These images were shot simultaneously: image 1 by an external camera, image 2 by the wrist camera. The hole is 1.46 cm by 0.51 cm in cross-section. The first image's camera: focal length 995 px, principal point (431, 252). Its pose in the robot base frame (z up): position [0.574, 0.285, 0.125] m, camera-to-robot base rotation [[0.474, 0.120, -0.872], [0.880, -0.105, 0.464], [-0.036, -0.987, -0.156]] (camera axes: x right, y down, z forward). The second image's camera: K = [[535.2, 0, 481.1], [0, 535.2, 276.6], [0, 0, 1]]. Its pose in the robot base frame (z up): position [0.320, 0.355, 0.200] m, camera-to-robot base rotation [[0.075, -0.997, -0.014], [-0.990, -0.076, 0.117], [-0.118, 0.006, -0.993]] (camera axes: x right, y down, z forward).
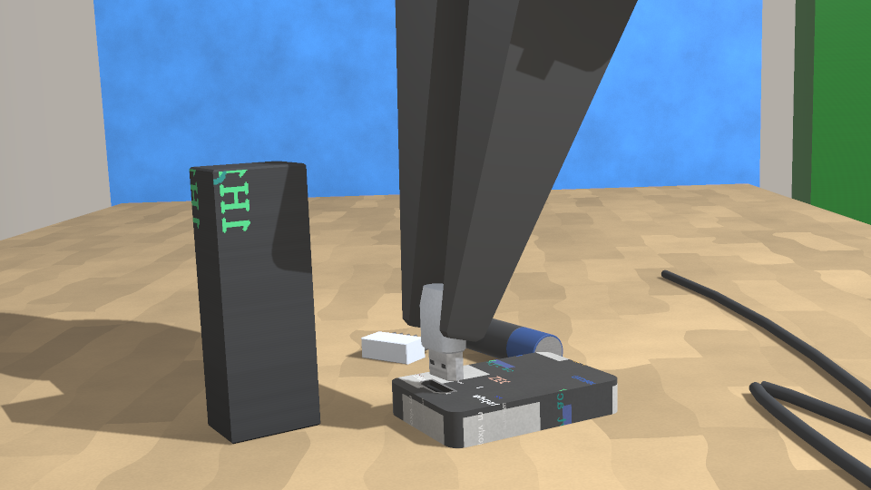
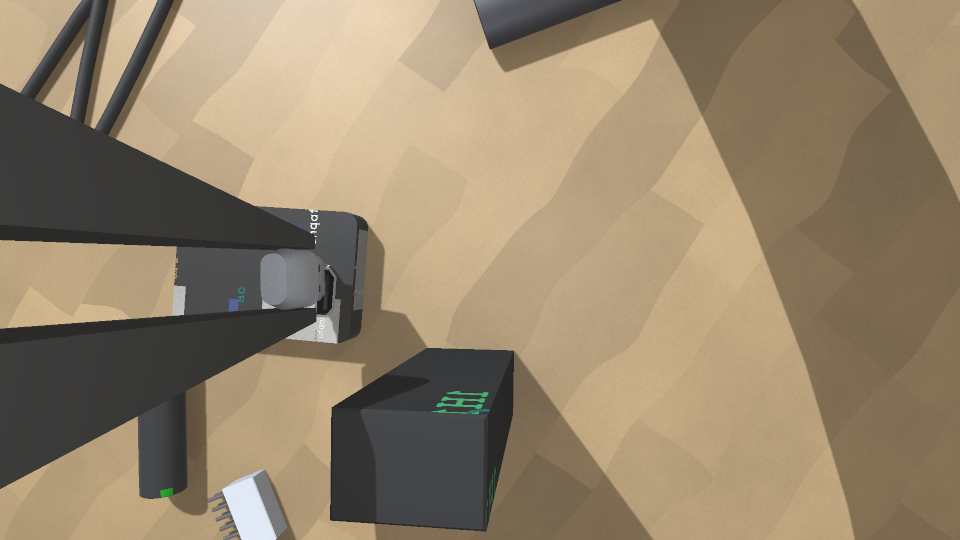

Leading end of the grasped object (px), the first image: (444, 376)
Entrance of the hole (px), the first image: (435, 386)
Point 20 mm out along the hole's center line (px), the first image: (433, 324)
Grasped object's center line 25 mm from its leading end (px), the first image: (441, 296)
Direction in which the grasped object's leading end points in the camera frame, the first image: [0.04, 0.99, 0.16]
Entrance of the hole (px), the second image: (325, 292)
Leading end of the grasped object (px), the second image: (318, 278)
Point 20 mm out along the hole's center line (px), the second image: (296, 294)
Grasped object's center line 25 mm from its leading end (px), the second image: (278, 279)
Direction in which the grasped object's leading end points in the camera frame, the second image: [0.12, -0.01, 0.99]
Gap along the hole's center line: 4.2 mm
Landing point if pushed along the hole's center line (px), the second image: (323, 278)
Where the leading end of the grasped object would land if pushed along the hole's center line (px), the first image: (444, 389)

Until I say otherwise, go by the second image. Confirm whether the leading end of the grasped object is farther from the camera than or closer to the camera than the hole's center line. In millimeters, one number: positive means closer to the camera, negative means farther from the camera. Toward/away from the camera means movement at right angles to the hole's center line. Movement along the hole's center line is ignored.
-0.3

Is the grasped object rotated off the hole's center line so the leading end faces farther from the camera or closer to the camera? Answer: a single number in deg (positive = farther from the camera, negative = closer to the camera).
0

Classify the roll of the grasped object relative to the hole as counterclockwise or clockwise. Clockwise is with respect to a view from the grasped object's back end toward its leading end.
Counterclockwise

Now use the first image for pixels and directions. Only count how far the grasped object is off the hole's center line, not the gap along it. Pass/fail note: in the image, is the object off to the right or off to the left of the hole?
Off to the right
